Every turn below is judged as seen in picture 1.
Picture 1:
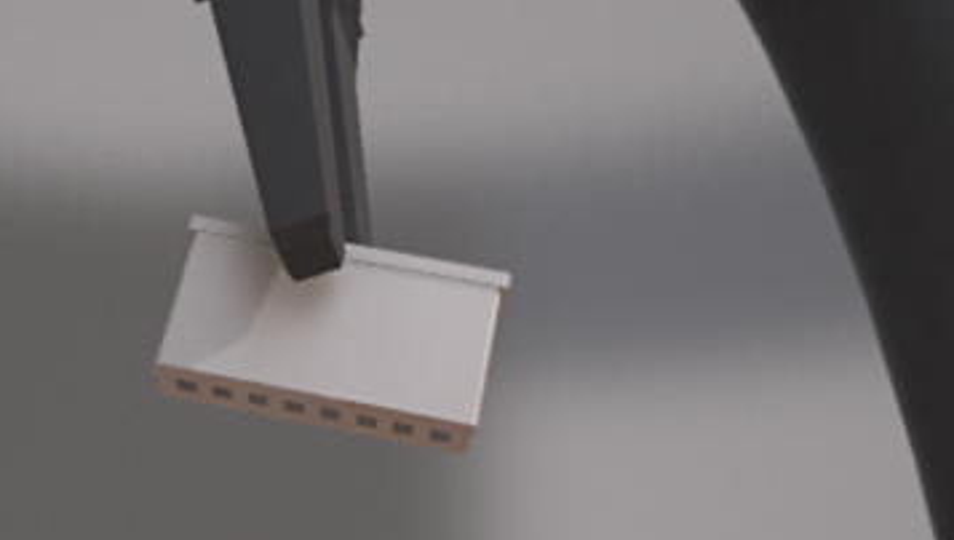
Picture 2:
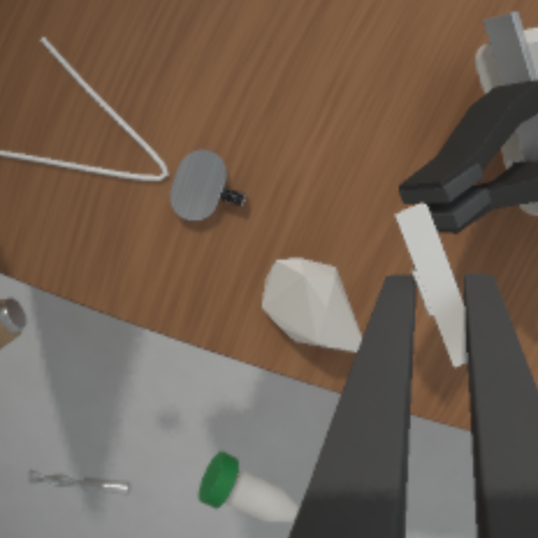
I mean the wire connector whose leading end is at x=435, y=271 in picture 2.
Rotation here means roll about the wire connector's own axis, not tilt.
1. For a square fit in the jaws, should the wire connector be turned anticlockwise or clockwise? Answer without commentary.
anticlockwise
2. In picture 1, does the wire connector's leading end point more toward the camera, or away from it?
toward
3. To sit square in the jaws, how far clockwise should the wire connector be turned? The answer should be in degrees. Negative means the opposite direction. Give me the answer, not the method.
-20
